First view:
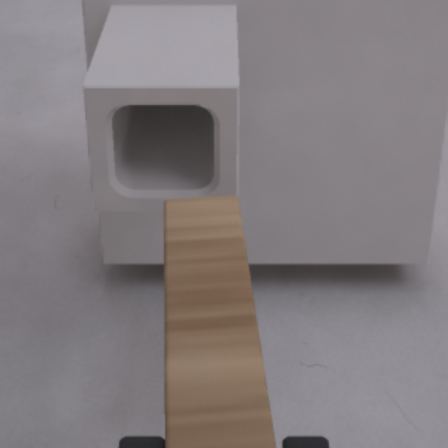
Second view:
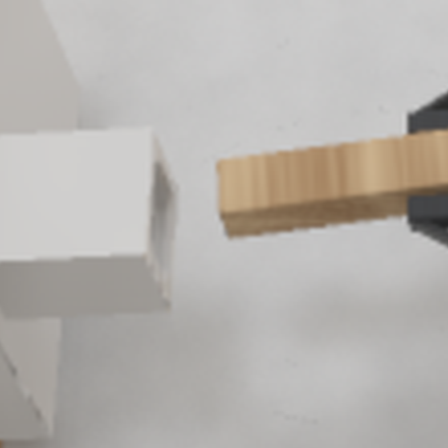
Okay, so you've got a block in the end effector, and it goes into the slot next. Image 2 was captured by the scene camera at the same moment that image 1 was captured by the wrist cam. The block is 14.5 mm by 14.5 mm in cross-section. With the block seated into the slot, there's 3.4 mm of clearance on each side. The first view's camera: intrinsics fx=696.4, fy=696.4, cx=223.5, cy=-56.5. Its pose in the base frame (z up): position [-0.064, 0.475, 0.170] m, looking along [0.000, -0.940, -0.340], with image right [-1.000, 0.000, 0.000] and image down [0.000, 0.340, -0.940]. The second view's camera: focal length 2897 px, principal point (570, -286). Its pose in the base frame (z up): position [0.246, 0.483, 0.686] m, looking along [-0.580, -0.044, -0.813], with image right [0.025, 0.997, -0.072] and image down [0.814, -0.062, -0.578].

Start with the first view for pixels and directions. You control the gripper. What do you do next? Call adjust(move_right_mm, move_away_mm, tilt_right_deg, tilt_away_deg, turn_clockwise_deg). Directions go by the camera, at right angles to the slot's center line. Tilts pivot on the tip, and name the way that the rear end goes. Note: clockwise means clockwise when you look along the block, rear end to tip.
adjust(-9.0, -7.3, -5, 0, 0)
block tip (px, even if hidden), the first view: (201, 224)
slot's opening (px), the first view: (163, 151)
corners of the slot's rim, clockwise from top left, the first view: (109, 108), (213, 108), (214, 193), (115, 193)
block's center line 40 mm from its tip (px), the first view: (216, 425)
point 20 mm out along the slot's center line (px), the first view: (154, 219)
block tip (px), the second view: (222, 199)
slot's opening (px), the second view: (162, 219)
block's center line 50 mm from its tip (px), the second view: (432, 172)
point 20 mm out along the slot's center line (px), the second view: (248, 214)
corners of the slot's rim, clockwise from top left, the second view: (156, 157), (173, 198), (168, 281), (151, 242)
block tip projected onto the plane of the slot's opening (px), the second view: (171, 202)
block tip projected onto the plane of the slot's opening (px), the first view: (203, 183)
